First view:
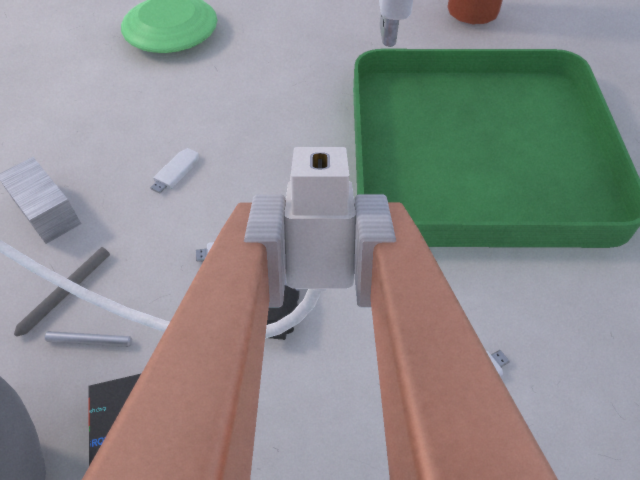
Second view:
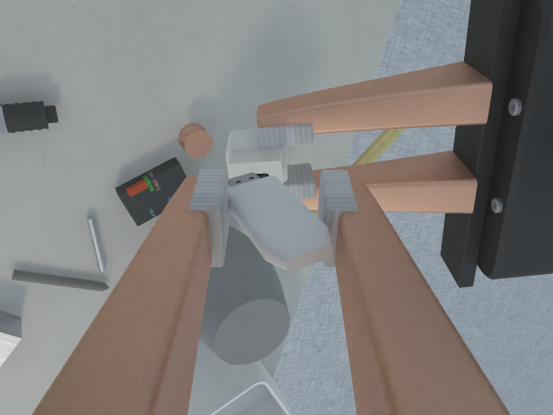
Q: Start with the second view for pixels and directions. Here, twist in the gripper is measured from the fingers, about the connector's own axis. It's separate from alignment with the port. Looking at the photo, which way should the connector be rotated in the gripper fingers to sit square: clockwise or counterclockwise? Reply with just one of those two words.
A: clockwise
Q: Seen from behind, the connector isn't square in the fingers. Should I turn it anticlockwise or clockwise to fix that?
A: clockwise
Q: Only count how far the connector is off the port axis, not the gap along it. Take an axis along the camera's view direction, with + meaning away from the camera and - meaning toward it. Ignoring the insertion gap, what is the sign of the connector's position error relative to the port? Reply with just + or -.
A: -
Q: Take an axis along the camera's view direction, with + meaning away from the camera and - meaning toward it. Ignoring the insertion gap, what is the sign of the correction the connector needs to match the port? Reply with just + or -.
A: +
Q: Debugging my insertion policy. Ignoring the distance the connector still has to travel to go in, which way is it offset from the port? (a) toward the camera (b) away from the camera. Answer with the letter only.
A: a
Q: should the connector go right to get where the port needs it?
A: yes
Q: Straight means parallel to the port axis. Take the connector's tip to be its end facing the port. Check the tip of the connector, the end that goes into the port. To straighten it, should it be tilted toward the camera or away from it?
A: Toward the camera
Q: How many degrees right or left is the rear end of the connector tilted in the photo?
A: 22° right.
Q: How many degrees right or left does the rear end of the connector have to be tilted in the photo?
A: 22° left.
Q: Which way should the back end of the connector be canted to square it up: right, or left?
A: It should be canted left.
